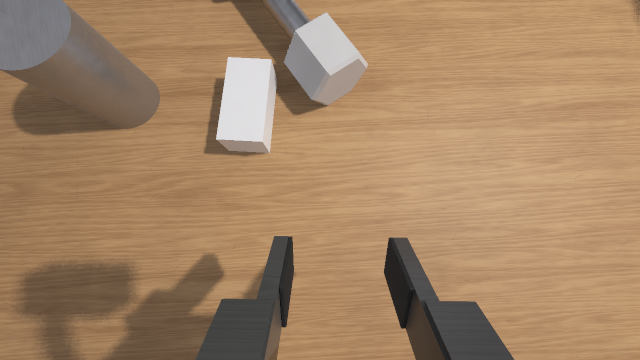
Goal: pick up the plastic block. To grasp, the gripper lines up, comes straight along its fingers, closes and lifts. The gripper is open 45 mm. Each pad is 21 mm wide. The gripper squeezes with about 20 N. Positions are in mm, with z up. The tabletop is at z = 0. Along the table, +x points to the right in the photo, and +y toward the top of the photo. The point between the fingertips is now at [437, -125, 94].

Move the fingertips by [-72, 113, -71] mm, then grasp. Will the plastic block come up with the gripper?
Yes.

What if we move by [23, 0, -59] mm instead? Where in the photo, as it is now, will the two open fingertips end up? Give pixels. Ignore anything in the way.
[333, 246] and [395, 246]

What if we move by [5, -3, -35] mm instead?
[307, 254] and [379, 254]

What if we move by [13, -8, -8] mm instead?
[319, 269] and [407, 270]
